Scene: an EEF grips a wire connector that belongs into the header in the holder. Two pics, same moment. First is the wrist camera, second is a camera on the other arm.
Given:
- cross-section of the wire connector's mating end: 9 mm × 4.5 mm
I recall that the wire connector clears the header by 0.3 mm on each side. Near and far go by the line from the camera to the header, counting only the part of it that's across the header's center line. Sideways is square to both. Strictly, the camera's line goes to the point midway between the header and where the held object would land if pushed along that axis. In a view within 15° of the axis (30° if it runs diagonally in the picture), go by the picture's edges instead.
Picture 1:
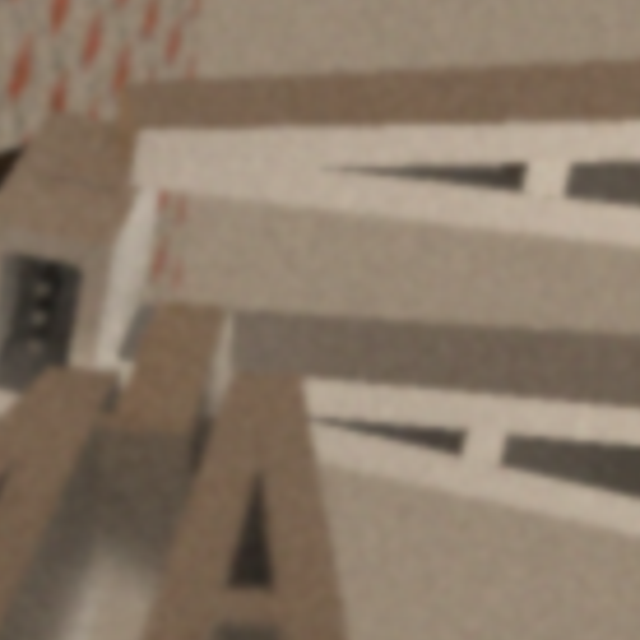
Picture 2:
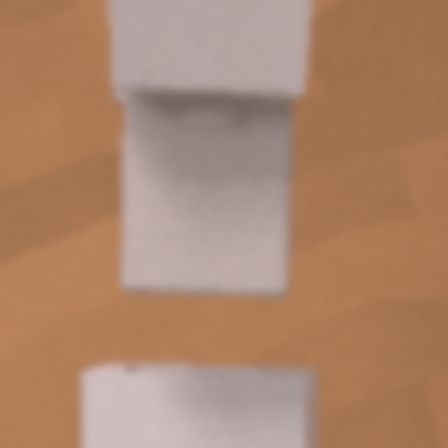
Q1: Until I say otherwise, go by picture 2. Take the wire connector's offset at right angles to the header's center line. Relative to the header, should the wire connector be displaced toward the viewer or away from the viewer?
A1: Away from the viewer
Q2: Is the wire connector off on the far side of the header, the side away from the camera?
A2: No
